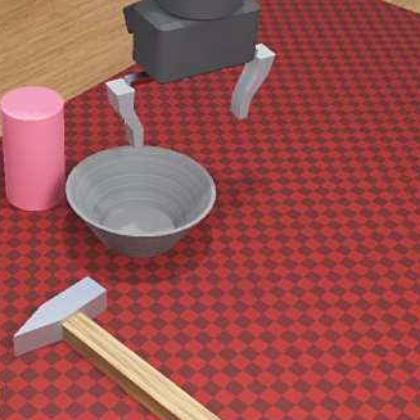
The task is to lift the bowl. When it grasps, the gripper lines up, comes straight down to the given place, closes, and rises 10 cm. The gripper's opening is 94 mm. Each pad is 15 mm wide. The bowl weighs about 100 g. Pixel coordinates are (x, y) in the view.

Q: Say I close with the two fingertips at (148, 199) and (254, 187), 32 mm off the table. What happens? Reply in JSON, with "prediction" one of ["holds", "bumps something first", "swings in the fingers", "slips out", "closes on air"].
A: {"prediction": "swings in the fingers"}
